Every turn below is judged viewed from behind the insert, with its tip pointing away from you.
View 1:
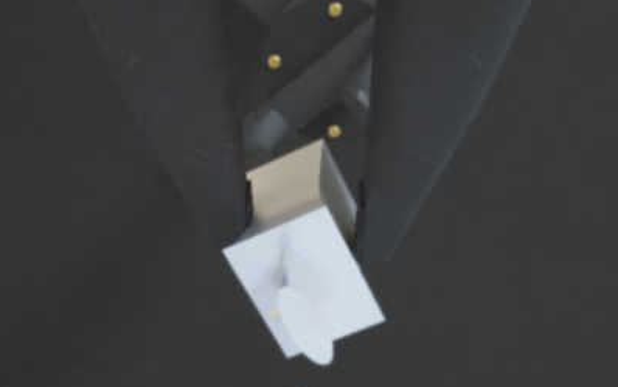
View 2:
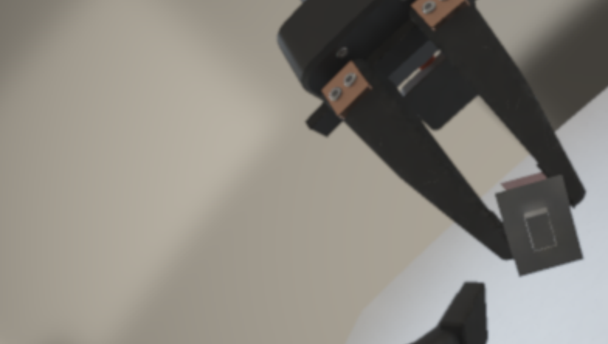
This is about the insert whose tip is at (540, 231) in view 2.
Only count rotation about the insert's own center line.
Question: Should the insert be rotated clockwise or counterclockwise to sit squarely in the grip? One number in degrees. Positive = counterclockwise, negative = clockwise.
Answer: -25.7

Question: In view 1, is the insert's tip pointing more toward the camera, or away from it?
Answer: Away
